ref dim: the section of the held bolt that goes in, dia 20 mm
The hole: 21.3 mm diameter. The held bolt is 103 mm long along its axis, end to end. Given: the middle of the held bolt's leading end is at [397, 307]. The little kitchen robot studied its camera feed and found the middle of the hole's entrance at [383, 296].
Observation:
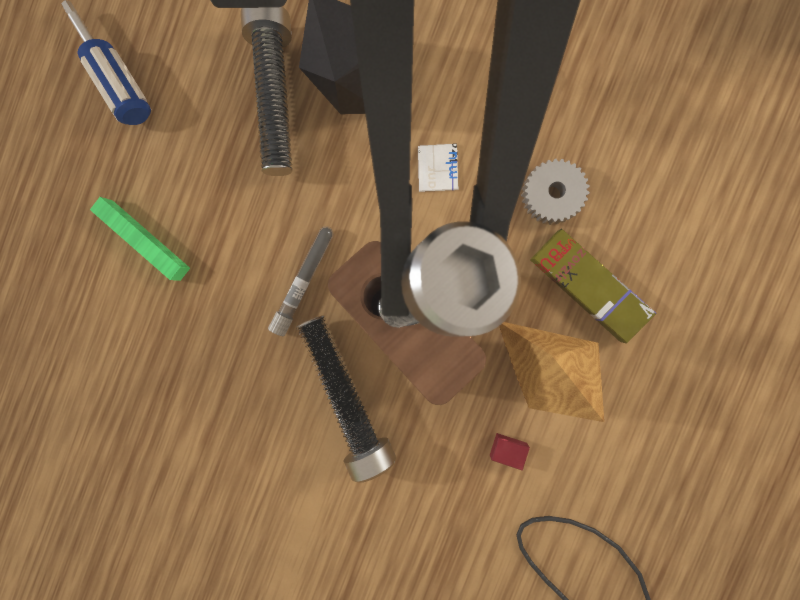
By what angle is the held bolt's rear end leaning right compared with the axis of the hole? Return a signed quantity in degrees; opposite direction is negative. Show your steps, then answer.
Tip at [397, 307]
50 mm back along its center line: [421, 297]
If it were straight, that would be at [397, 299]
The difference has a component of 24.5 px right
At about 2.6 px/mm, that's 24.5 / 2.6 = 9.4 mm
Its rear end leans asin(9.4 / 50) = 11° that way, so its tip points left
=> 11
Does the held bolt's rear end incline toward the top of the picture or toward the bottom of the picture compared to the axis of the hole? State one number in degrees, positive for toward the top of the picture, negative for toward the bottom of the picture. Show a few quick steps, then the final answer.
Tip at [397, 307]
50 mm back along its center line: [421, 297]
If it were straight, that would be at [397, 299]
The difference has a component of 2.6 px toward the top of the picture
At about 2.59 px/mm, that's 2.6 / 2.59 = 1.0 mm
Its rear end leans asin(1.0 / 50) = 1° that way, so its tip points toward the bottom of the picture
=> 1
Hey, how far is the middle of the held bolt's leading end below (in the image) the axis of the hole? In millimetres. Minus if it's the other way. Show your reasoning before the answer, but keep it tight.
Tip at [397, 307], hole at [383, 296]
Gap along the axis ≈ 2.8 mm
Pushed straight in, it lands at [397, 308]
Its miss has a component of 12.1 px toward the bottom of the picture
Scale that way ≈ 1.96 px/mm
Offset = 12.1 / 1.96 = 6.2 mm
=> 6.2
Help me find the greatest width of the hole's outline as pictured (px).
42
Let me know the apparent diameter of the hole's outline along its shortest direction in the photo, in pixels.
41
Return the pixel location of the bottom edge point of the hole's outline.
[383, 316]
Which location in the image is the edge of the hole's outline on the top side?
[384, 275]
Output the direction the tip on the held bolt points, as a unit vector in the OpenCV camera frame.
[-0.18, 0.10, 0.98]
